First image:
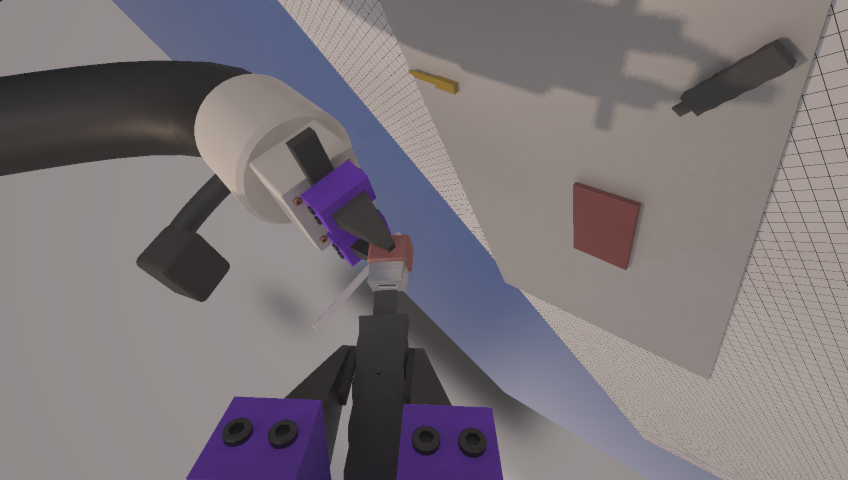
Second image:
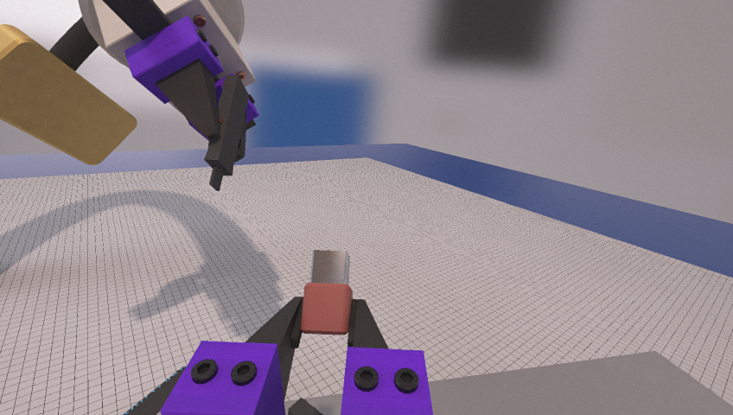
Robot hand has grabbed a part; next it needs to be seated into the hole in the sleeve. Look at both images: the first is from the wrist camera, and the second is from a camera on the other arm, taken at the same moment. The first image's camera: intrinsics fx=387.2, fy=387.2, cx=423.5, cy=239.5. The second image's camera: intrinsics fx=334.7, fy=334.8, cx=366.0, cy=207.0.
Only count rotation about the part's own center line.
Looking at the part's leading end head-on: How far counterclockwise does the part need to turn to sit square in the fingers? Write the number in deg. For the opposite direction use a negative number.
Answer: +8

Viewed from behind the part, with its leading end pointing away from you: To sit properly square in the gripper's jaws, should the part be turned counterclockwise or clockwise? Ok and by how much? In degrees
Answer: 8° clockwise

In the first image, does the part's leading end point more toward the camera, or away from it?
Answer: Away

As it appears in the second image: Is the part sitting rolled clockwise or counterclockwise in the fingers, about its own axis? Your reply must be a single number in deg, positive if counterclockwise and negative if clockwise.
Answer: -8
